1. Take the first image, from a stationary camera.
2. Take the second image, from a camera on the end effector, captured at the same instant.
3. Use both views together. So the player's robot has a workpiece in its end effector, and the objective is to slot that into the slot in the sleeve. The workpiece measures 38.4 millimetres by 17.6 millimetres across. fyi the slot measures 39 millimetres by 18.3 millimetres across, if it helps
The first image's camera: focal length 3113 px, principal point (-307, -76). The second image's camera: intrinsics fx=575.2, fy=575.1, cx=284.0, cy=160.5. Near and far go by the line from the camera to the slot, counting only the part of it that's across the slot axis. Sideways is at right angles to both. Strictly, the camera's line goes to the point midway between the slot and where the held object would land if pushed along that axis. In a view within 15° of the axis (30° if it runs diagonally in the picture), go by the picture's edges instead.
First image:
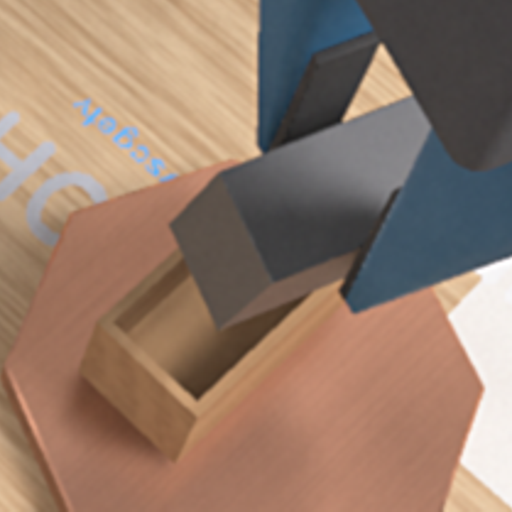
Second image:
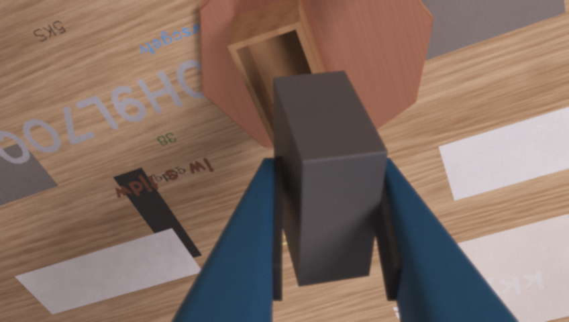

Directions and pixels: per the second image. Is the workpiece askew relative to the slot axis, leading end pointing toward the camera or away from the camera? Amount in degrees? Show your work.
Leading end at (306, 137)
30 mm back along its center line: (336, 216)
If it were straight, that would be at (310, 214)
The difference has a component of 4.7 px away from the camera
At about 3.36 px/mm, that's 4.7 / 3.36 = 1.4 mm
Its tail end leans asin(1.4 / 30) = 3° that way, so its leading end points toward the camera
Final answer: Toward, 3°

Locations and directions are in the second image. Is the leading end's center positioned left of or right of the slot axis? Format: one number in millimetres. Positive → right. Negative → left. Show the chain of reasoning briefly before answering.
Leading end at (306, 137), slot at (288, 95)
Gap along the axis ≈ 27.2 mm
Pushed straight in, it lands at (303, 85)
Its miss has a component of 15.7 px right
Scale that way ≈ 3.32 px/mm
Offset = 15.7 / 3.32 = 4.7 mm
Final answer: 4.7

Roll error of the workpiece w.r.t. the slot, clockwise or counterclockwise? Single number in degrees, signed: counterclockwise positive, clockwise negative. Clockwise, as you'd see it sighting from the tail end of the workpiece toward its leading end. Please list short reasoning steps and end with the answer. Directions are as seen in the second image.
Across its leading end, its midline runs from (273, 140) to (339, 133)
Matched to the slot, that would run from (275, 149) to (337, 124)
So it's rolled about 20° clockwise
Final answer: -20

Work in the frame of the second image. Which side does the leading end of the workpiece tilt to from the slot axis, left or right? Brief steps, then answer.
Leading end at (306, 137)
30 mm back along its center line: (336, 216)
If it were straight, that would be at (310, 214)
The difference has a component of 25.7 px right
At about 4.53 px/mm, that's 25.7 / 4.53 = 5.7 mm
Its tail end leans asin(5.7 / 30) = 11° that way, so its leading end points left
Final answer: Left

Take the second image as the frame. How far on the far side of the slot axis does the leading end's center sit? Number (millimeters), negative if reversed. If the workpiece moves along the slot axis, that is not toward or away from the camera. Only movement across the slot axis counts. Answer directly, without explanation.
-3.2

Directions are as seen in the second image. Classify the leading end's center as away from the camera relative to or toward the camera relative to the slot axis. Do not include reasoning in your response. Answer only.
Toward
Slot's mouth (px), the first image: (236, 285)
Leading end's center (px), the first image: (304, 232)
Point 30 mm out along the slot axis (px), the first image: (274, 207)
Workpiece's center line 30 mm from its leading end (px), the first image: (358, 184)
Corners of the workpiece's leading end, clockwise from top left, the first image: (167, 225), (388, 136), (439, 240), (217, 331)
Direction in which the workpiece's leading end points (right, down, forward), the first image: [-0.08, 0.33, 0.94]
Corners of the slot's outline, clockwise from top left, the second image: (235, 49), (295, 29), (336, 137), (282, 152)
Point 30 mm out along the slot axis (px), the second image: (289, 154)
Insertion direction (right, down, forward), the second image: [0.00, -0.60, 0.80]
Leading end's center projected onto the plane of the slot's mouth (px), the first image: (268, 302)
